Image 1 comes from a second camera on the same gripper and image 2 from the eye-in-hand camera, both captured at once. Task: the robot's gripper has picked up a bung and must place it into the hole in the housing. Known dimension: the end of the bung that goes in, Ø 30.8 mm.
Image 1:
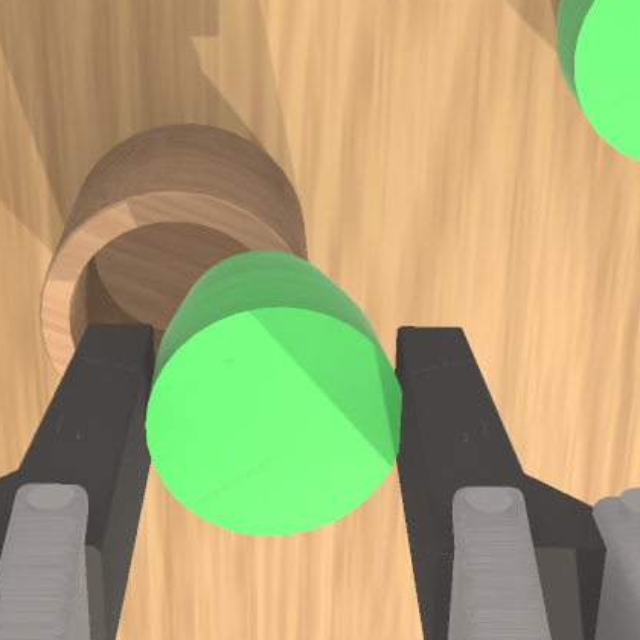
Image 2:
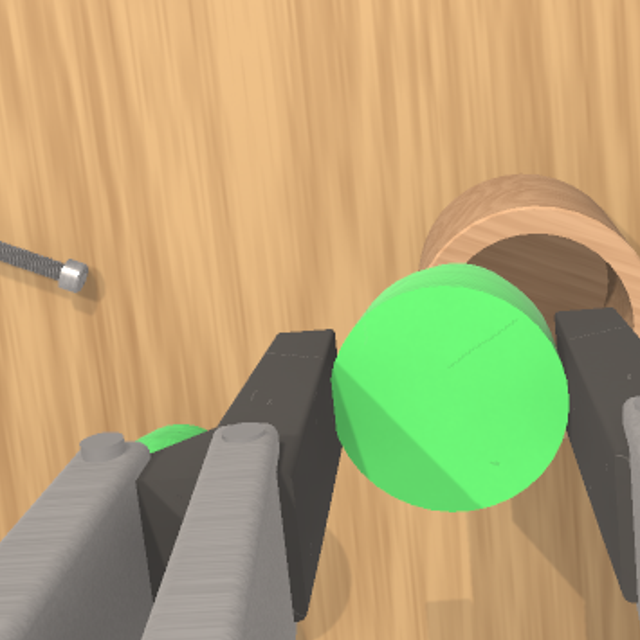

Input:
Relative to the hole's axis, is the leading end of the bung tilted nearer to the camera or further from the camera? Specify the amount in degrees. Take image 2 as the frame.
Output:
0 deg
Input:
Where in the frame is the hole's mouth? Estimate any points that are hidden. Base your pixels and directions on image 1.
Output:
(176, 322)
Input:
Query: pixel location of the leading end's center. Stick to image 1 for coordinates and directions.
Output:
(262, 327)
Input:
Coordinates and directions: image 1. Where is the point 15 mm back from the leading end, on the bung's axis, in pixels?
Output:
(269, 373)
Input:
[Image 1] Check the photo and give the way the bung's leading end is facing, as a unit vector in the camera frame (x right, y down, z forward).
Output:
[-0.09, -0.39, 0.92]
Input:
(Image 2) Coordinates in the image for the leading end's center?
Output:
(458, 335)
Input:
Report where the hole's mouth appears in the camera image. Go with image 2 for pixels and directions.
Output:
(535, 327)
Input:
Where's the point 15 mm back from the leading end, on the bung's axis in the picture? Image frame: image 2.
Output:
(453, 365)
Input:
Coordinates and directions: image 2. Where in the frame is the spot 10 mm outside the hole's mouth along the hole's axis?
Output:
(540, 346)
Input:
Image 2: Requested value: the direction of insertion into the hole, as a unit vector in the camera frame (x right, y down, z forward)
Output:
[0.09, -0.19, 0.98]
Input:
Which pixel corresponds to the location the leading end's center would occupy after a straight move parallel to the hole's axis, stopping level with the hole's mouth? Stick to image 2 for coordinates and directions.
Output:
(458, 332)
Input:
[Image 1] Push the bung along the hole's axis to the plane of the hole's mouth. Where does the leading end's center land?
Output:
(262, 322)
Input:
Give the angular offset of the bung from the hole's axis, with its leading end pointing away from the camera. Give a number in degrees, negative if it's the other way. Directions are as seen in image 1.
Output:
0
